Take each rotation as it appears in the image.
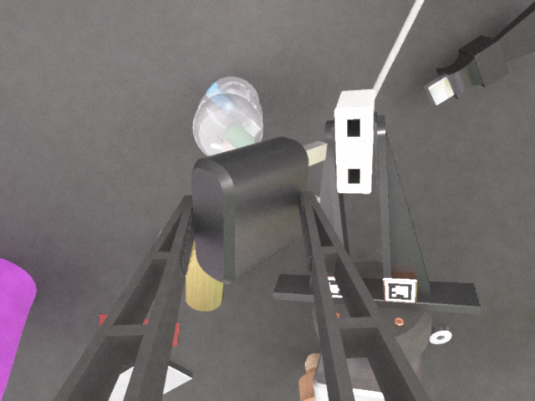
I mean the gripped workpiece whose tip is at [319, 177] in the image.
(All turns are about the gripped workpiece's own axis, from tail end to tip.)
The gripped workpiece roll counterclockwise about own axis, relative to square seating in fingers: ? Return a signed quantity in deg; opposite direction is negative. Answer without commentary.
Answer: -6
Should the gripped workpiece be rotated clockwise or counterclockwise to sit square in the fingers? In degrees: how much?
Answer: counterclockwise, 6 deg
